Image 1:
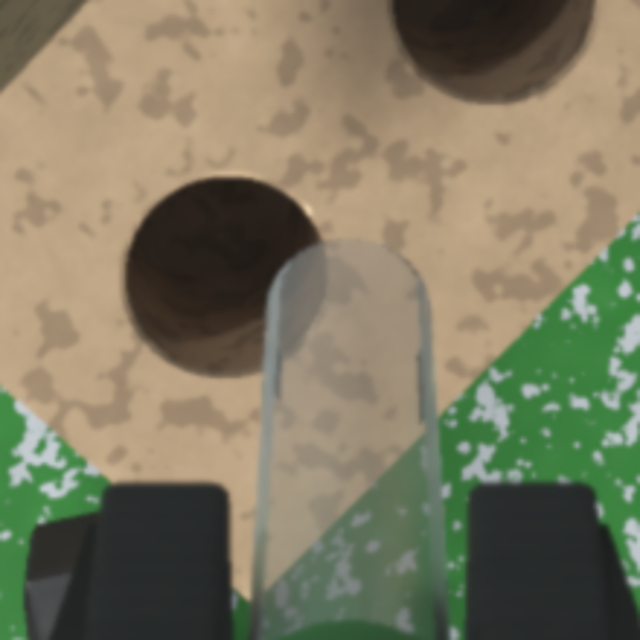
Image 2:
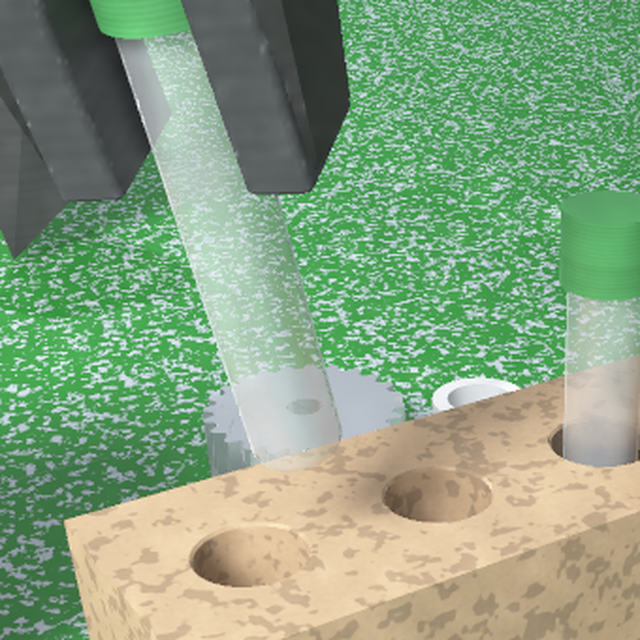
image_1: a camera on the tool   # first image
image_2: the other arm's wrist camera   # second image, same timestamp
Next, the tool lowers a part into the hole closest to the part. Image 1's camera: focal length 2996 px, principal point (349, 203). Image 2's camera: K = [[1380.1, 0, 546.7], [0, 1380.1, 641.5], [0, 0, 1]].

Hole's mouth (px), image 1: (226, 275)
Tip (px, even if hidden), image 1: (349, 305)
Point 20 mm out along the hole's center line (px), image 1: (253, 373)
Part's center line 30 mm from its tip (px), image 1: (349, 577)
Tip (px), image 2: (299, 447)
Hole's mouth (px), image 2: (251, 553)
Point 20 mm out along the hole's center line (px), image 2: (228, 380)
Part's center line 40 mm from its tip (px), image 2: (178, 48)
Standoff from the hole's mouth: 12.6 mm
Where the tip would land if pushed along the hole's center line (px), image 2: (310, 552)
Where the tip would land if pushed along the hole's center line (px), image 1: (326, 248)
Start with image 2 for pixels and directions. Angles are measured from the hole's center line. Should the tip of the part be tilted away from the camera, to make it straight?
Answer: No
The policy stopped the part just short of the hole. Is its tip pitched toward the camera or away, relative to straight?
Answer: Its tip is pitched away from the camera.
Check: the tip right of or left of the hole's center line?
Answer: Right
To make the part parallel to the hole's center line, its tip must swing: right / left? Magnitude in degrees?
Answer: Left, 9 degrees
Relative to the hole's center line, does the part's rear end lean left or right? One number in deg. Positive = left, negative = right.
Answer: 9
